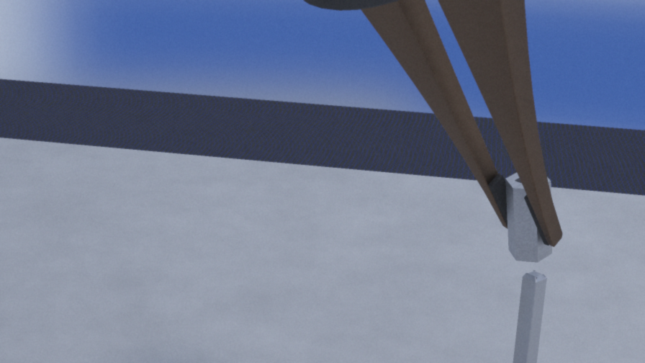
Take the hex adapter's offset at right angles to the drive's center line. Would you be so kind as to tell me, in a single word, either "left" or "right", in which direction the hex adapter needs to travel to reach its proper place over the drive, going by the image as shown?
right

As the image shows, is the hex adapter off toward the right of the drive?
No

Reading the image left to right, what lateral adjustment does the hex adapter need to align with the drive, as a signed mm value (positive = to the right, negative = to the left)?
+2.5 mm

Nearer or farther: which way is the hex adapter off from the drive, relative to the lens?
Farther

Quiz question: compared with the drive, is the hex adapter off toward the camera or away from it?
Away from it

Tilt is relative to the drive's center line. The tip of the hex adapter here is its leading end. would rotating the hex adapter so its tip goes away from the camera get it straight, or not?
no

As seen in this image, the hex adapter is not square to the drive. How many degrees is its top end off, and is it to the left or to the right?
6.8 degrees, to the left

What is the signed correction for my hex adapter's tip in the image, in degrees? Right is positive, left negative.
-6.8°
